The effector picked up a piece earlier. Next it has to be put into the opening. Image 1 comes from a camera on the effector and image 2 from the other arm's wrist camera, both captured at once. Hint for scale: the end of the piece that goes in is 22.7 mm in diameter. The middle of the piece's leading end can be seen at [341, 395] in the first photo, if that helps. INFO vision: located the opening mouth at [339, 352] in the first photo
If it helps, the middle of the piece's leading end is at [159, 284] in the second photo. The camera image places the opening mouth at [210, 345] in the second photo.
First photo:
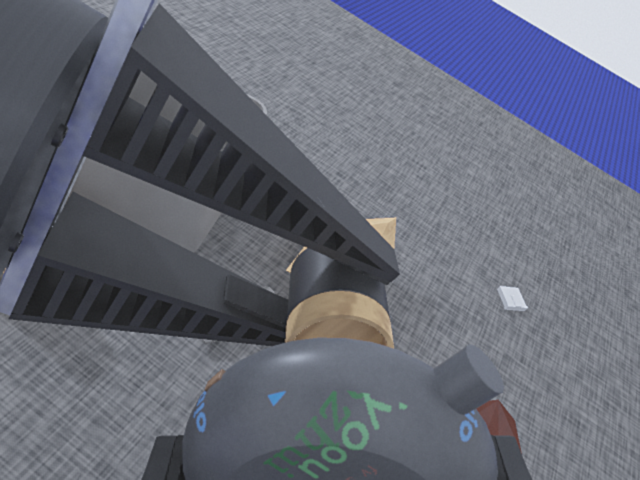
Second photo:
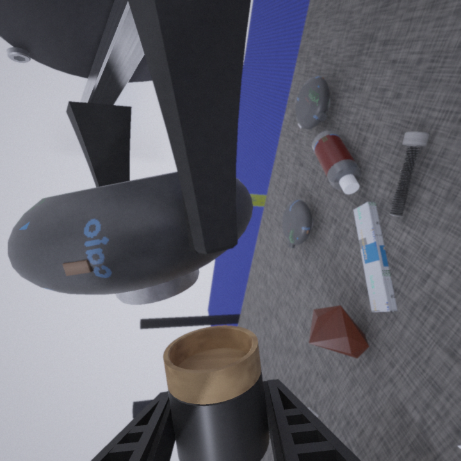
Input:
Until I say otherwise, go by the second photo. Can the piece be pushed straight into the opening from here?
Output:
Not yet. Swing the piece's tail end 5 deg right and 8 deg away from the camera, pivoting on its leading end. Shift the piece 12.0 mm right and 5.5 mm away from the camera. Then guide it straight in.

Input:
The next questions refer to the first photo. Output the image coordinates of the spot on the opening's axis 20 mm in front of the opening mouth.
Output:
[341, 419]

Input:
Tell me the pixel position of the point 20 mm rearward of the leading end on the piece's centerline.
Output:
[335, 477]

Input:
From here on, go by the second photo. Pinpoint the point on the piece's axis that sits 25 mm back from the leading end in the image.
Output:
[135, 195]

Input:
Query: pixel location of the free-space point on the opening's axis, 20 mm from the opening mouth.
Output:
[202, 282]

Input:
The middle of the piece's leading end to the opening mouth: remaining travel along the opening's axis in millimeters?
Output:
22.8 mm

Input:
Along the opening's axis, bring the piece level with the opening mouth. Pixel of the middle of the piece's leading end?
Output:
[171, 363]

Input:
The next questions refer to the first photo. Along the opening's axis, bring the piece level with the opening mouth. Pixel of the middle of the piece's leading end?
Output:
[338, 318]

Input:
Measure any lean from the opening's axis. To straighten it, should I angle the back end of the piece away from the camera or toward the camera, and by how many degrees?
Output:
Away from the camera, 8 degrees

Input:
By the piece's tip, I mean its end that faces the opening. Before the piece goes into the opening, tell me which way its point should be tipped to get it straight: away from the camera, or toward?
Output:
Toward
